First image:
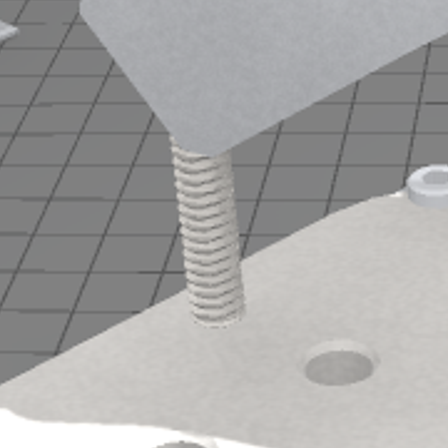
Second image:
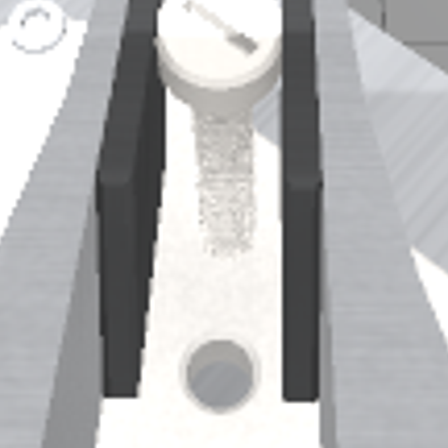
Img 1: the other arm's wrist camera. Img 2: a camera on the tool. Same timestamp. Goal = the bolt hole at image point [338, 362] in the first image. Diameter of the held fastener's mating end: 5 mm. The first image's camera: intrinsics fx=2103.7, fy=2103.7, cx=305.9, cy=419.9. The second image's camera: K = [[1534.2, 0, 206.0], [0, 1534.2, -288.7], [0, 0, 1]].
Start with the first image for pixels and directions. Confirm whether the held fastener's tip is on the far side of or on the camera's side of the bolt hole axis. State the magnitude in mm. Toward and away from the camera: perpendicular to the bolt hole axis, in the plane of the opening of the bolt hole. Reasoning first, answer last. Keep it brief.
The first image: tip at [218, 314], bolt hole at [338, 362]
The second image: tip at [228, 236], bolt hole at [219, 370]
Let g be the gap along the axis, d the offset away from the first image's camera, and s the offset to the right in the first image
s ≈ -10.0 mm
In the first image it looks 4.9 mm out along the axis: 0.84 g + 0.54 d + 0.02 s = 4.9
In the second image it looks 1.5 mm across the axis (right is positive): 0.99 d + 0.13 s = 1.5
Solving: g = 4.3 mm, d = 2.8 mm
Answer: far side, 2.8 mm
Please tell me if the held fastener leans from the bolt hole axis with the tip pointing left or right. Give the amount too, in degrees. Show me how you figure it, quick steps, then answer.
Tip at [218, 314]
10 mm back along its center line: [207, 213]
If it were straight, that would be at [207, 213]
The difference has a component of 0.0 px left
At about 11.88 px/mm, that's 0.0 / 11.88 = 0.0 mm
Its top leans asin(0.0 / 10) = 0° that way
Answer: 0 deg
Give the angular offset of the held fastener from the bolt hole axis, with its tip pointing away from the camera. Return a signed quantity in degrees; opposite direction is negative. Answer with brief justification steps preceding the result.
If it were straight, the held fastener would be seen about 59° from end-on
It's seen about 59° from end-on
Its top leans 59 - 59 = 0°
Answer: 0
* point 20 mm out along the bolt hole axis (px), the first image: [324, 157]
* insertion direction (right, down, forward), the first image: [0.07, 0.82, 0.57]
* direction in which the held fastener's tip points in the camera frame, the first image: [0.07, 0.82, 0.57]
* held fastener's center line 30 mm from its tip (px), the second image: [221, 72]
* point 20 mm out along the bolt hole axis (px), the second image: [214, 281]
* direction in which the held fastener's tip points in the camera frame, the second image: [0.03, 0.67, 0.74]
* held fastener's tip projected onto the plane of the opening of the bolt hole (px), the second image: [229, 255]
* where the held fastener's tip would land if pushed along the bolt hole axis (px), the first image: [222, 355]
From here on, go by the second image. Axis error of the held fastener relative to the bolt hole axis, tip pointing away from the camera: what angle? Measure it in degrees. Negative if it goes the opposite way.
0
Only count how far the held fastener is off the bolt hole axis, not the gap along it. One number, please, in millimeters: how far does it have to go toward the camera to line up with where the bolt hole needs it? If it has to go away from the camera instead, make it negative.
+10.3 mm
